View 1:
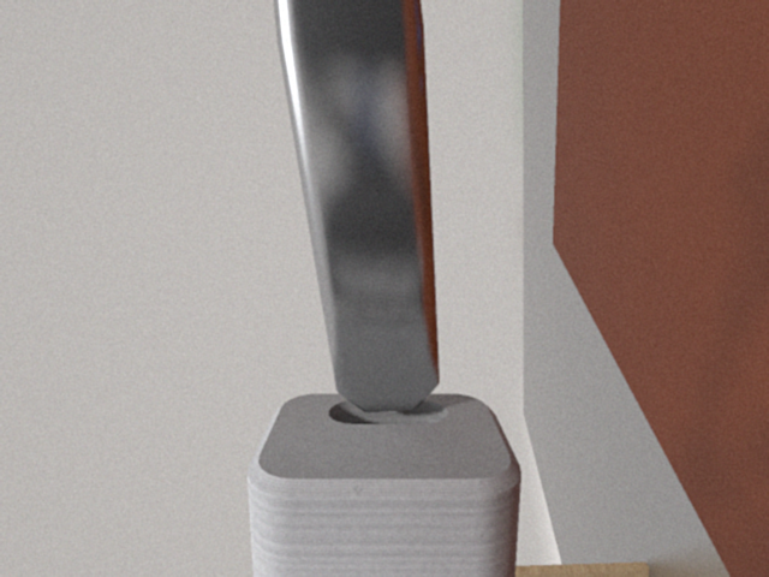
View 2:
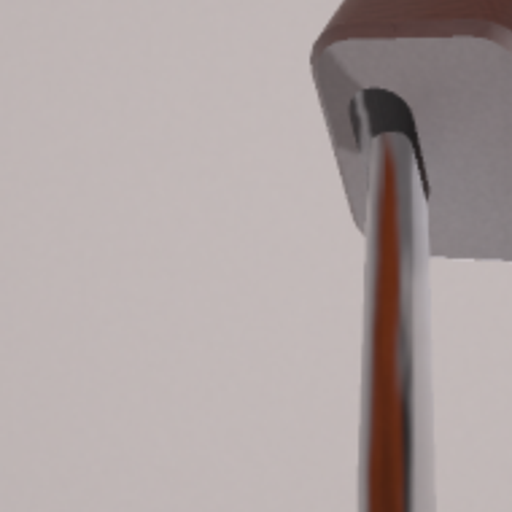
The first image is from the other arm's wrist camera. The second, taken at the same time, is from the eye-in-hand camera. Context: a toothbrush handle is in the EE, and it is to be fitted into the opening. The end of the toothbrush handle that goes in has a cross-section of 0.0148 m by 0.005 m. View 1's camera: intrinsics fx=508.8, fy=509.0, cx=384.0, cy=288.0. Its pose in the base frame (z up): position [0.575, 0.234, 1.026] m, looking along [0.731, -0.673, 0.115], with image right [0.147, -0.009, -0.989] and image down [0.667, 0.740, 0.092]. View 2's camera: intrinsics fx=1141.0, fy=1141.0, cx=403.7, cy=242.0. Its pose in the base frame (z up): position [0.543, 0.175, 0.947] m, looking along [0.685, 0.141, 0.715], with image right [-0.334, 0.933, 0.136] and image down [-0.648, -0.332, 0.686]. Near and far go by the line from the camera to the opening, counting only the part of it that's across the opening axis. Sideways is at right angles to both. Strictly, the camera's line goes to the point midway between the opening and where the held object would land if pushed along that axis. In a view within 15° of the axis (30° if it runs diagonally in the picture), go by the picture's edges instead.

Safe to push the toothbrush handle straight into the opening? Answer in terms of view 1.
No. Swing the toothbrush handle's tail end 5 deg right and 17 deg farther from the camera, pivoting on its leading end. Move the toothbrush handle 1.9 mm farther from the camera. Then slide it straight in.
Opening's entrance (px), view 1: (388, 411)
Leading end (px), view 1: (389, 404)
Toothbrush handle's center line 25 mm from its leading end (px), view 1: (372, 246)
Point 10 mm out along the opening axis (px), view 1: (388, 347)
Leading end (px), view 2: (399, 160)
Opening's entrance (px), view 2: (389, 151)
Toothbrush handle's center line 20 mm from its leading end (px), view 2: (399, 282)
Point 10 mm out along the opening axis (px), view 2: (362, 203)
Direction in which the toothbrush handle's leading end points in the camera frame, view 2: [0.00, -0.69, 0.73]
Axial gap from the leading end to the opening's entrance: 2.1 mm
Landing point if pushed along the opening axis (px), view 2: (404, 150)
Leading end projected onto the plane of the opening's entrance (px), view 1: (389, 417)
